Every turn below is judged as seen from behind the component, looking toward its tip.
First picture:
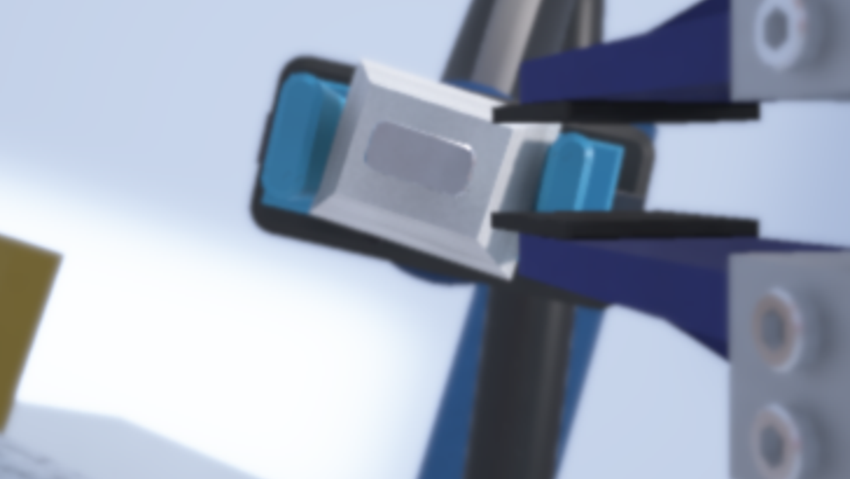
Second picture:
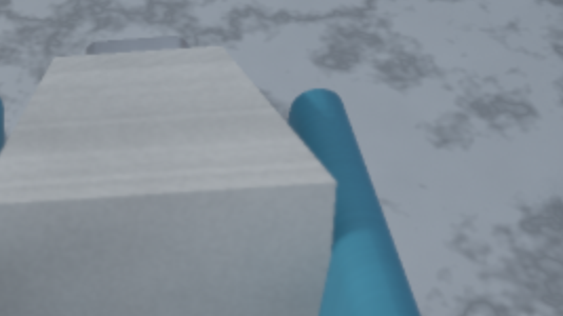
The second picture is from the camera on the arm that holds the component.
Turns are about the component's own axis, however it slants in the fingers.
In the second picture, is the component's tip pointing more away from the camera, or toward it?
away
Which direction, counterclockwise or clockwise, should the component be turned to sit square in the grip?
clockwise
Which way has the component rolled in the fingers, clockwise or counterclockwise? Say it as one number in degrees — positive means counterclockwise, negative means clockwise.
5
